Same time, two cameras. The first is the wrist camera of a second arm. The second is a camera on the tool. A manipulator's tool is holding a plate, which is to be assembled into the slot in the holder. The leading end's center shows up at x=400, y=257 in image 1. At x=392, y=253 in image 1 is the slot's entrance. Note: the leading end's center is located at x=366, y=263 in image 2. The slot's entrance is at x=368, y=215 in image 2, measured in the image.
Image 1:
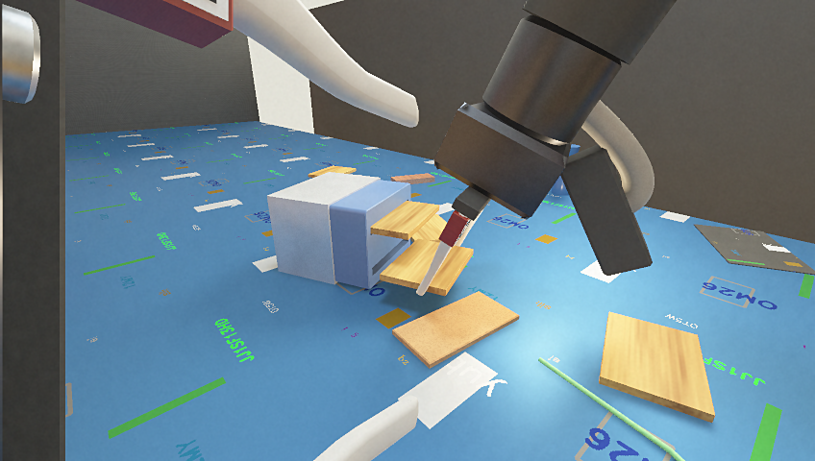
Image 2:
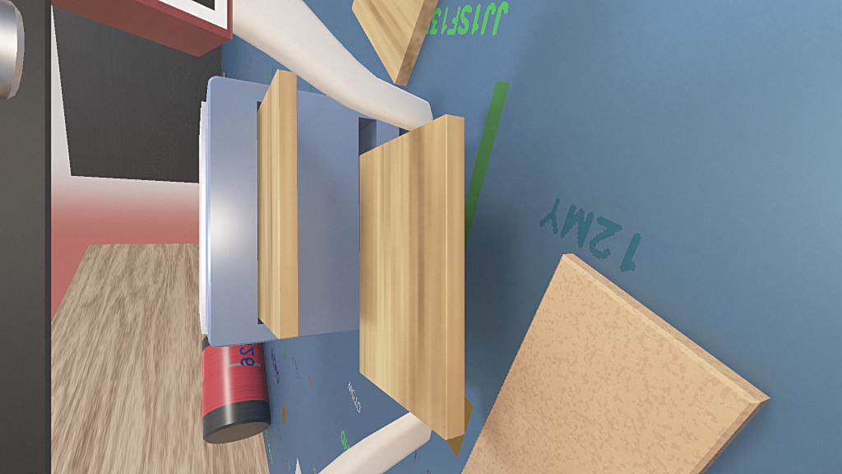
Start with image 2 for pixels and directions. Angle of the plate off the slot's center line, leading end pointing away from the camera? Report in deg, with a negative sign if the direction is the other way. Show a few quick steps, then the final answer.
If it were straight, the plate would be seen about 22° from end-on
It's seen about 23° from end-on
Its rear end leans 23 - 22 = 1° away from the camera, so its leading end points toward the camera
So: -1
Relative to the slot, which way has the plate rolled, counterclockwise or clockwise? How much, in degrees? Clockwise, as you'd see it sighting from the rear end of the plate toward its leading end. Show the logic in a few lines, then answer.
Across its leading end, its midline runs from x=366, y=370 to x=366, y=156
Matched to the slot, that would run from x=366, y=370 to x=366, y=156
So it's rolled about 0°
So: 0°
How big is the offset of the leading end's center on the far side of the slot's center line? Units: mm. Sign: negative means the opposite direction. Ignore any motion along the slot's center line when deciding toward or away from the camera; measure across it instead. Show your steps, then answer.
Image 2: leading end at x=366, y=263, slot at x=368, y=215
Image 1: leading end at x=400, y=257, slot at x=392, y=253
Let g be the gap along the axis, d the offset away from image 2's camera, and s the offset downward in image 2
s ≈ 14.2 mm
In image 2 it looks -3.0 mm out along the axis: 0.38 g + 0.91 d - 0.13 s = -3.0
In image 1 it looks 6.2 mm out along the axis: 0.92 g + 0.2 d - 0.33 s = 6.2
Solving: g = 13.3 mm, d = -6.8 mm
So: -6.8
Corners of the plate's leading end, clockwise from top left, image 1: x=379, y=274, x=417, y=238, x=417, y=243, x=379, y=280
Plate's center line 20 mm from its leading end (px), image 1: x=427, y=263
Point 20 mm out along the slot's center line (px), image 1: x=417, y=258
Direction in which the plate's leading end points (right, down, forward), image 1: [-0.91, -0.17, 0.38]
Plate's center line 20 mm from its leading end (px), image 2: x=399, y=268
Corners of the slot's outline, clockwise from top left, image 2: x=358, y=116, x=376, y=119, x=378, y=312, x=360, y=314
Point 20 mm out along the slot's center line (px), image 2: x=396, y=210
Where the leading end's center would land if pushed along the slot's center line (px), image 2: x=350, y=262
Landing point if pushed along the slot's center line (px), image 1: x=382, y=253
